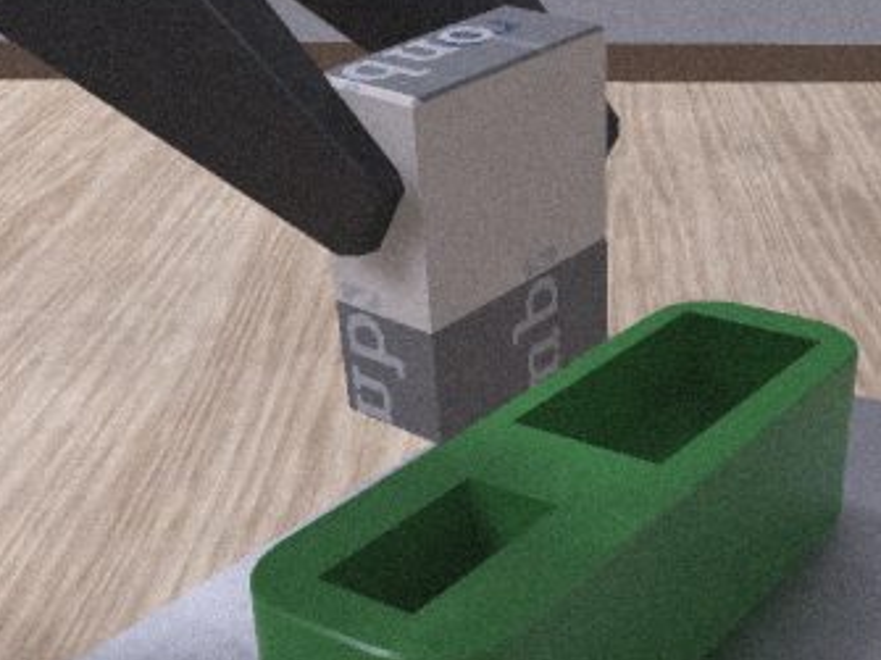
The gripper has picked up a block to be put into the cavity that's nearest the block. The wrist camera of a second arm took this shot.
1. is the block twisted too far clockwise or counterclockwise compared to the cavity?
clockwise

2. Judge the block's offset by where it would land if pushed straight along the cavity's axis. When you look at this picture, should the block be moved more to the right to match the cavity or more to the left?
left

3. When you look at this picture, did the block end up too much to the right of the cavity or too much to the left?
right

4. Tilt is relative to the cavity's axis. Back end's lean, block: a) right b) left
b

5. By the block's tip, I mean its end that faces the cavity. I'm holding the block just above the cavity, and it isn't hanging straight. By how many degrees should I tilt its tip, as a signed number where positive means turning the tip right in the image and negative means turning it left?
-2°

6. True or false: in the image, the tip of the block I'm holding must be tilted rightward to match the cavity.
False

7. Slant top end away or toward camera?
away

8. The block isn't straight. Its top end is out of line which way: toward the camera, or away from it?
toward
